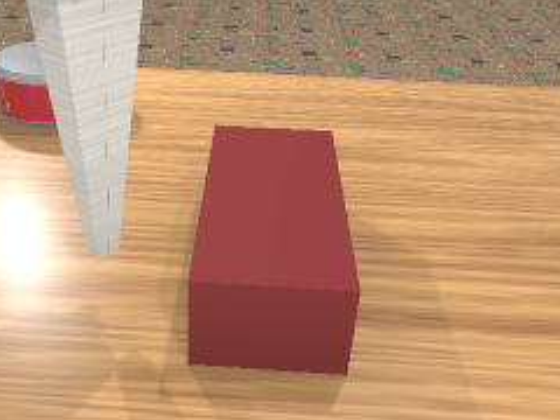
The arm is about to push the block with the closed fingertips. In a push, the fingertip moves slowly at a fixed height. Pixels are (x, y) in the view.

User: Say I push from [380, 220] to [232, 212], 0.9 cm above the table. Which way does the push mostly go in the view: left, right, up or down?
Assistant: left

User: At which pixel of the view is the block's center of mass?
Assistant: [270, 230]

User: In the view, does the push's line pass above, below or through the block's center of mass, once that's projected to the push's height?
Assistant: Above it

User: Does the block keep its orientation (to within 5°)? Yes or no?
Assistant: No
